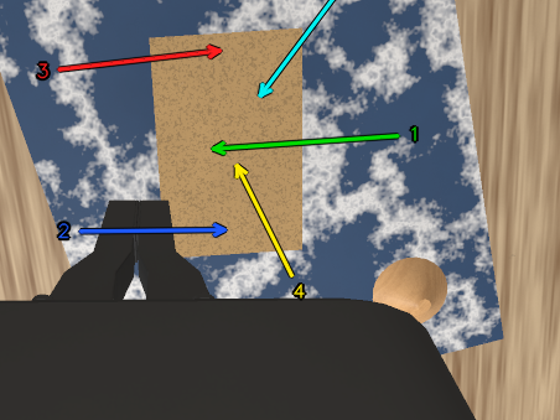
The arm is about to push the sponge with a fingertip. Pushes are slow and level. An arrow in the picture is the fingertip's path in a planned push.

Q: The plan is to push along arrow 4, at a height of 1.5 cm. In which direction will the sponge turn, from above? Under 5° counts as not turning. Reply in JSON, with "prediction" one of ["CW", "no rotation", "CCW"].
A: {"prediction": "no rotation"}
